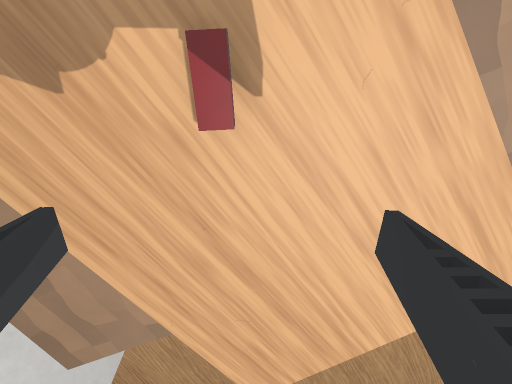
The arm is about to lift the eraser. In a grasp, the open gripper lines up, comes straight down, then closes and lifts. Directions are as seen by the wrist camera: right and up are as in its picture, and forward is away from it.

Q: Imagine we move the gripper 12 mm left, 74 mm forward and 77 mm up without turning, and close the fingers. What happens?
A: It's held firmly, and lifts cleanly.

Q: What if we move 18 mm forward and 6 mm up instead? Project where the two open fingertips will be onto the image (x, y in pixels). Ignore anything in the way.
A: (91, 209) and (360, 211)

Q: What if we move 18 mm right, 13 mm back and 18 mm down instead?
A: (94, 299) and (459, 301)
